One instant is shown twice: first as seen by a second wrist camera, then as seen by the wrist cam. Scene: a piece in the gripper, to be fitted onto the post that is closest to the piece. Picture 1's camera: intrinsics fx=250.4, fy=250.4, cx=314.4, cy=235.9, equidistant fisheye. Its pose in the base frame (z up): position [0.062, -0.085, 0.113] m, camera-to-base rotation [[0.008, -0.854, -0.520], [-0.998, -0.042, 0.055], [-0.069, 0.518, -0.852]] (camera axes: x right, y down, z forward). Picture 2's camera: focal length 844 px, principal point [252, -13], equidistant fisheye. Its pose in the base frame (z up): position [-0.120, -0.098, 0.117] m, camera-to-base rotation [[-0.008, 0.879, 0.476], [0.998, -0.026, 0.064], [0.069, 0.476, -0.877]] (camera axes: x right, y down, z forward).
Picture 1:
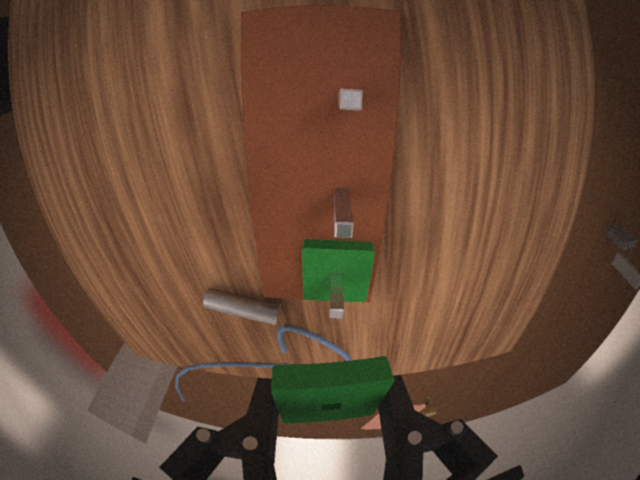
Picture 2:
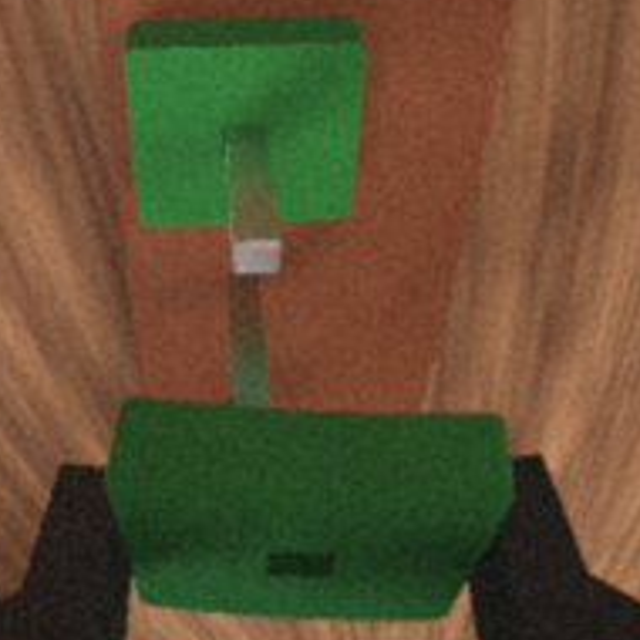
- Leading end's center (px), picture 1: [328, 385]
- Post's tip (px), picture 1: [336, 314]
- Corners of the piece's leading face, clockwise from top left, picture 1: [271, 364], [388, 354], [368, 397], [282, 404]
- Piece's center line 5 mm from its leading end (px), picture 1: [330, 397]
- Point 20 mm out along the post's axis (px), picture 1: [336, 349]
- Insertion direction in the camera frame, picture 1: [0.07, -0.52, 0.85]
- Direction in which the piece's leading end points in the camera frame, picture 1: [-0.08, -0.52, 0.85]
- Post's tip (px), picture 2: [257, 260]
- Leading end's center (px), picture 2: [304, 495]
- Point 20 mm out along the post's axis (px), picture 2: [269, 372]
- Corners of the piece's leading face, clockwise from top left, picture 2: [119, 392], [508, 410], [441, 559], [150, 545]
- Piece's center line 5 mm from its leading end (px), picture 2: [302, 533]
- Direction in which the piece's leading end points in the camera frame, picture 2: [0.08, -0.47, 0.88]
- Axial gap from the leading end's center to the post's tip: 37.9 mm
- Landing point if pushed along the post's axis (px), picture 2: [275, 263]
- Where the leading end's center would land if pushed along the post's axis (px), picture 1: [331, 313]
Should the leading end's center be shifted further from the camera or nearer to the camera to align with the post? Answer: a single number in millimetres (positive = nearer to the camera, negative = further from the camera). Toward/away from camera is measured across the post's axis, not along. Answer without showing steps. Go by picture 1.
-0.8
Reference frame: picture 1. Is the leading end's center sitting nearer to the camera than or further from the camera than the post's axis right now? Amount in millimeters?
0.8 mm nearer
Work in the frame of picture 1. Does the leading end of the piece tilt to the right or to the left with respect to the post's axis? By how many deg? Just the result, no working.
9° left
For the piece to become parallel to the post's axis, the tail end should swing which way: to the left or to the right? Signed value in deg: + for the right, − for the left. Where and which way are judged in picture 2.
9
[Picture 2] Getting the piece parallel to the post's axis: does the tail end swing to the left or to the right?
Right
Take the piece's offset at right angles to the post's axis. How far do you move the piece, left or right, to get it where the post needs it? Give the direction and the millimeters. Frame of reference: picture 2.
2.5 mm left
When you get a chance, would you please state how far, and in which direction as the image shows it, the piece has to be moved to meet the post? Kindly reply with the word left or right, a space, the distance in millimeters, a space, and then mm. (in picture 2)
left 2.5 mm
